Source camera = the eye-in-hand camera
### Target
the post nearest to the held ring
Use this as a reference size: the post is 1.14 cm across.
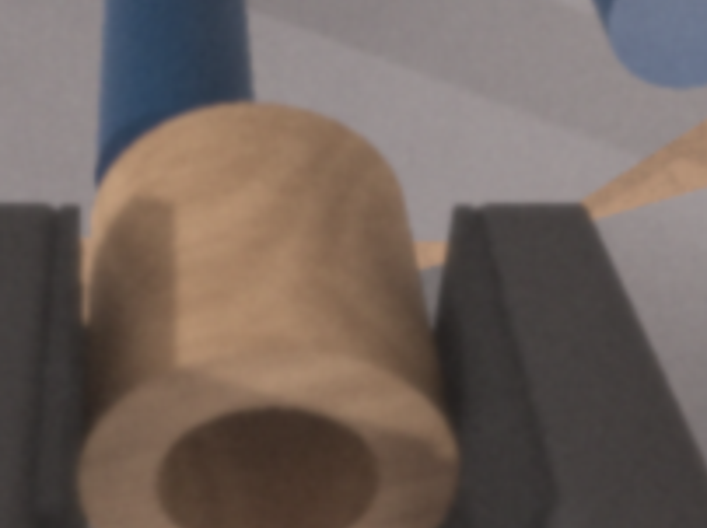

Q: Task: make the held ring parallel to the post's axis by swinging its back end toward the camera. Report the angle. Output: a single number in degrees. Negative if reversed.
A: 0

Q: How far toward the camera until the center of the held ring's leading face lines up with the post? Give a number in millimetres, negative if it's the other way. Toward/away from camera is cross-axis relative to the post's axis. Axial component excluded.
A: -1.7

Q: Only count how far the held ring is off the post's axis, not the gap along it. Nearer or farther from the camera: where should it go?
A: farther

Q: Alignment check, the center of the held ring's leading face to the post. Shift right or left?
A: left

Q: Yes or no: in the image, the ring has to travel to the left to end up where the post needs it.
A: Yes
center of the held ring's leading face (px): (248, 229)
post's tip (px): (178, 177)
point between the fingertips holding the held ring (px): (257, 340)
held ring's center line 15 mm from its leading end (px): (261, 402)
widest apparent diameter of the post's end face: 167 px
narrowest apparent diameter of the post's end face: 131 px
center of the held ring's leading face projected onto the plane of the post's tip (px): (242, 154)
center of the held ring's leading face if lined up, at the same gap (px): (179, 252)
